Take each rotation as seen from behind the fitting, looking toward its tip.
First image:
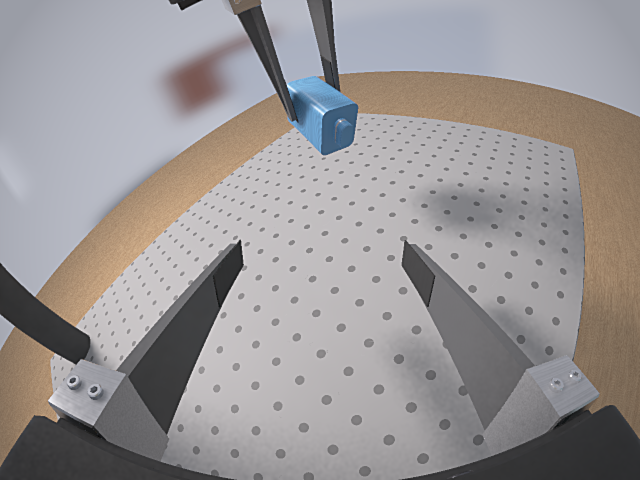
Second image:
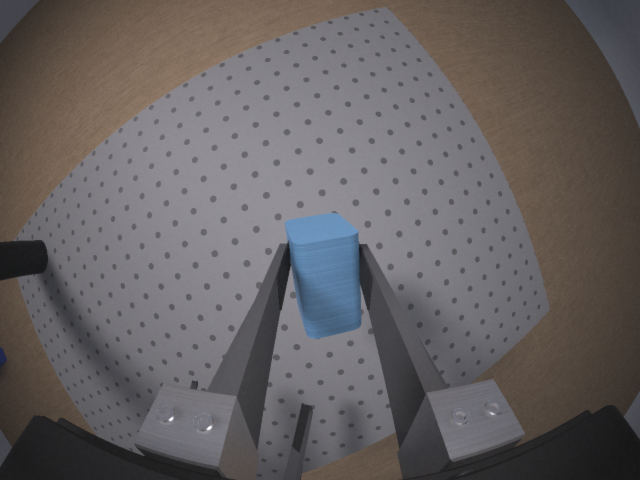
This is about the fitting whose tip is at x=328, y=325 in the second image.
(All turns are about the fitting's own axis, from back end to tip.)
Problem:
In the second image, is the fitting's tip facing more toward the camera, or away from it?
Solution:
Away
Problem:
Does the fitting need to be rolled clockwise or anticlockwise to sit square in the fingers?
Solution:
Clockwise
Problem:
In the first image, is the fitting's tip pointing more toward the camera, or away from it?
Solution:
Toward
